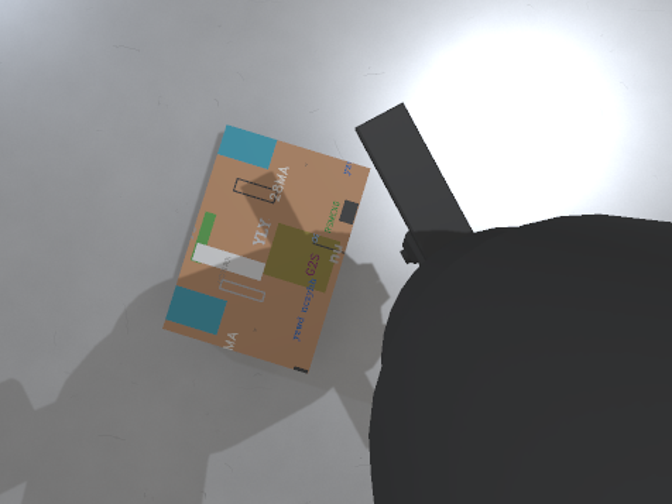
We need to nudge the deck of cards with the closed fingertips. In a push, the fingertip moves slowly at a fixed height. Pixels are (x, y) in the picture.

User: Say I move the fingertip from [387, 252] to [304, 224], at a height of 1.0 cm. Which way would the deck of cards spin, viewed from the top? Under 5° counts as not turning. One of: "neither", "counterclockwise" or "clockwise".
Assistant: counterclockwise
